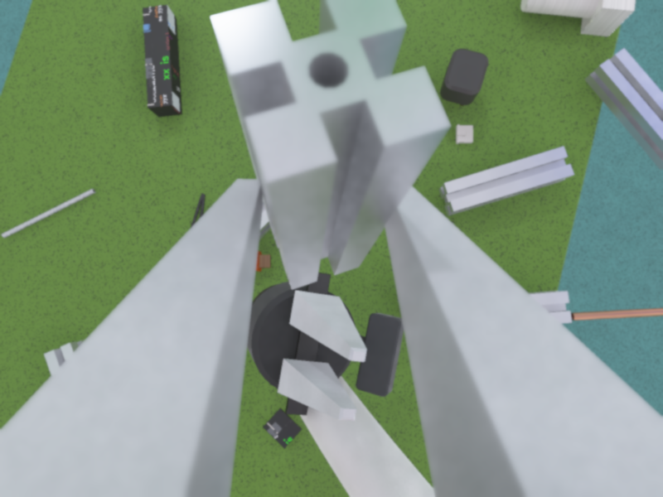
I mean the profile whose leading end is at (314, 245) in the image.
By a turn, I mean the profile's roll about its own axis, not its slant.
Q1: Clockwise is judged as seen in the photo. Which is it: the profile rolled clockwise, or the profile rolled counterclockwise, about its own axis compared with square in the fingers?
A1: Counterclockwise

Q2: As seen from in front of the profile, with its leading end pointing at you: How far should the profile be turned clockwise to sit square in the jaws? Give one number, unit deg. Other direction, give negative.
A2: -19

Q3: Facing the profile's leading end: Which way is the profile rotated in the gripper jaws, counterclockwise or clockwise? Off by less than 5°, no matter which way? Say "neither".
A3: Clockwise
